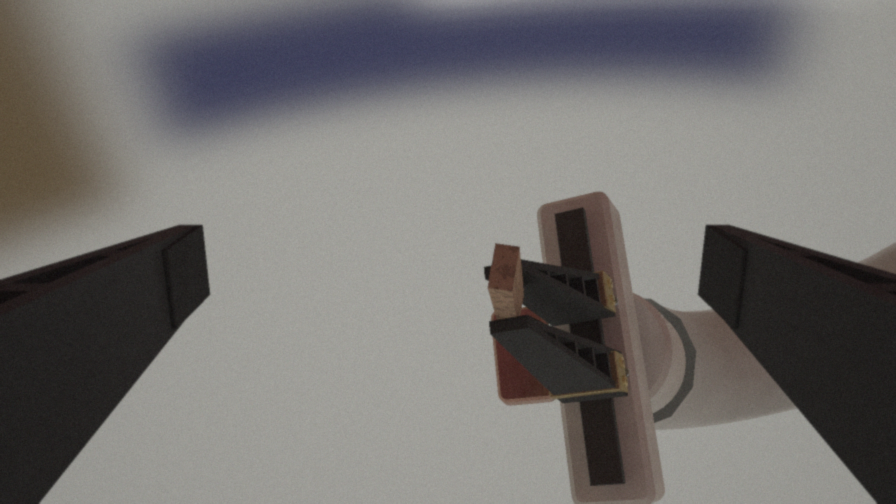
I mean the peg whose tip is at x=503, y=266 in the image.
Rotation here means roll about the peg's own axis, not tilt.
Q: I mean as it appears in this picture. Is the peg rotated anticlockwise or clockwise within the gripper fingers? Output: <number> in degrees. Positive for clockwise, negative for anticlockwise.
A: +15
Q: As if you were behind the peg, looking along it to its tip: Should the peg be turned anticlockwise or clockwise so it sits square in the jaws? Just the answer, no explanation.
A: Clockwise
